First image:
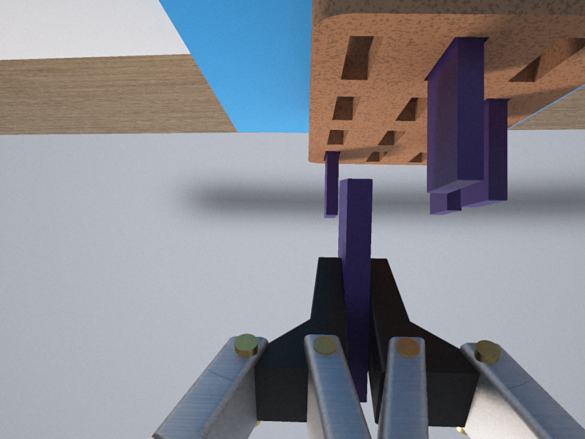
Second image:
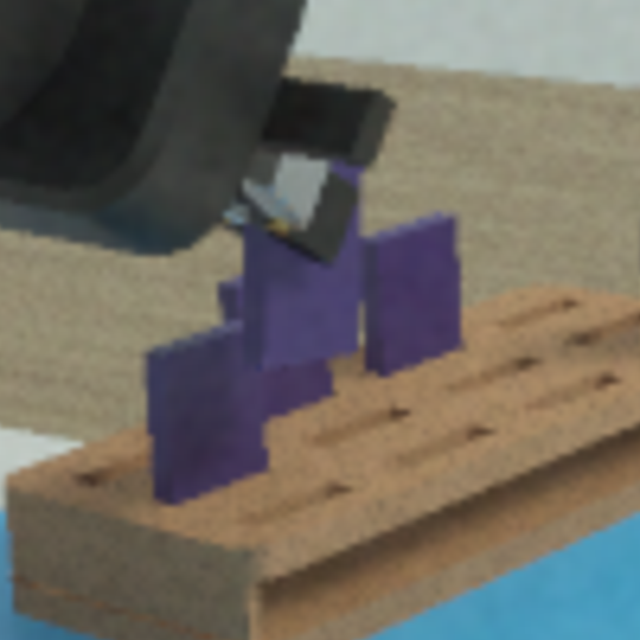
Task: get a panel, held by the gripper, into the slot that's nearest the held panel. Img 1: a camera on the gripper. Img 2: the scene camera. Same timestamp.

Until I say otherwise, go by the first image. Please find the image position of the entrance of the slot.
(359, 60)
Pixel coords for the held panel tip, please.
(354, 179)
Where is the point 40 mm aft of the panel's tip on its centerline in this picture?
(350, 337)
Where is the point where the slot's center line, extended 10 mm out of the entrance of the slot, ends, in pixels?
(359, 101)
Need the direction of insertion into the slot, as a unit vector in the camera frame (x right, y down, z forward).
[0.02, -1.00, 0.05]
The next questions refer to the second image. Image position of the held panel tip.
(301, 359)
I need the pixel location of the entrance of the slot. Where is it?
(293, 504)
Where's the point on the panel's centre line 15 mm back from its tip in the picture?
(302, 282)
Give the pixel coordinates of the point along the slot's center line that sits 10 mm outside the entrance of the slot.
(290, 456)
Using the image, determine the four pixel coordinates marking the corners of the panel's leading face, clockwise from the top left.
(242, 366), (337, 348), (358, 352), (263, 371)
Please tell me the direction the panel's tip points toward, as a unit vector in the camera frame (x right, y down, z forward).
[-0.03, 0.97, 0.24]
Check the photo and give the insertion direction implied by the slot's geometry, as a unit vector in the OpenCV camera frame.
[0.04, 0.95, 0.32]
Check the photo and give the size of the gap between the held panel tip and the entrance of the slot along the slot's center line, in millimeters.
28.7 mm
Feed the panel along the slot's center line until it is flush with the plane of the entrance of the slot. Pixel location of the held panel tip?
(309, 499)
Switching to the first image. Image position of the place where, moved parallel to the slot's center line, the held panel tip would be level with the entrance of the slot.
(356, 66)
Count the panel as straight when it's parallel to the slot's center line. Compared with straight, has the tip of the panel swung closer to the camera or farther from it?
closer
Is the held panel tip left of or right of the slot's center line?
Left
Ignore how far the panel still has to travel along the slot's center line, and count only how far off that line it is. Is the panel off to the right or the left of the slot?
It's off to the left.
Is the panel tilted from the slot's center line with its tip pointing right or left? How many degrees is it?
Right, 0.5°
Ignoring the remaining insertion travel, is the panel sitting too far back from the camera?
Yes.
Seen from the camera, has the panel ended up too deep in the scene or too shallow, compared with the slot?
Too deep
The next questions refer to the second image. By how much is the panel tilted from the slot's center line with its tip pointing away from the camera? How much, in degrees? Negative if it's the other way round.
-4.7
